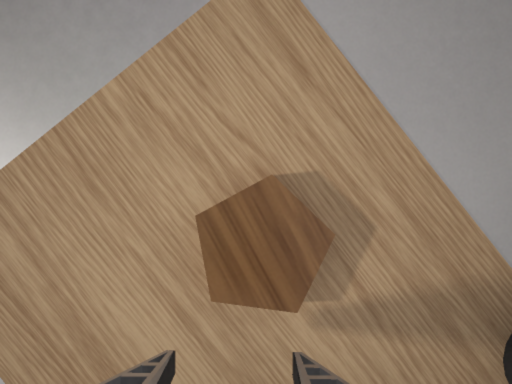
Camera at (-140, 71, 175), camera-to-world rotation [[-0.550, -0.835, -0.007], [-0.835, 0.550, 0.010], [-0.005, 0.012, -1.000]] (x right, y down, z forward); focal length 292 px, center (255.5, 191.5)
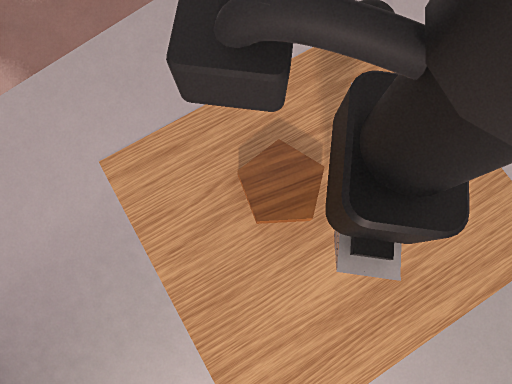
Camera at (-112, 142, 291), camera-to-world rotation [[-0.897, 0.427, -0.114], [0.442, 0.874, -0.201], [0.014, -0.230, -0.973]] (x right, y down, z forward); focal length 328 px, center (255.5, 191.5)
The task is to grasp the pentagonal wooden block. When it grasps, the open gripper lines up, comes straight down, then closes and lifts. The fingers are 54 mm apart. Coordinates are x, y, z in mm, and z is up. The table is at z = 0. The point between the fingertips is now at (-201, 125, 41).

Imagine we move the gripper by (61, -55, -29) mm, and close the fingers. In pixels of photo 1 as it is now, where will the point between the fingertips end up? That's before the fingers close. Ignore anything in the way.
(260, 187)

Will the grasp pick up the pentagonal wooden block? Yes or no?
No

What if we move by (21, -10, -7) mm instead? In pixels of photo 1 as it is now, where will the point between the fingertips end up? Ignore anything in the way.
(227, 306)

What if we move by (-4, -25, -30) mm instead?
(280, 313)
